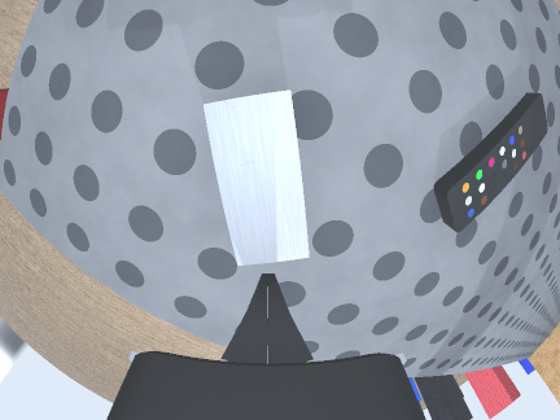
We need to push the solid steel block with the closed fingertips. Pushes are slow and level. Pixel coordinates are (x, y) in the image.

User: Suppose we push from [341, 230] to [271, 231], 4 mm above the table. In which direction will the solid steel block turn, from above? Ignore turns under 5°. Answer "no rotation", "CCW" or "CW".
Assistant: CW
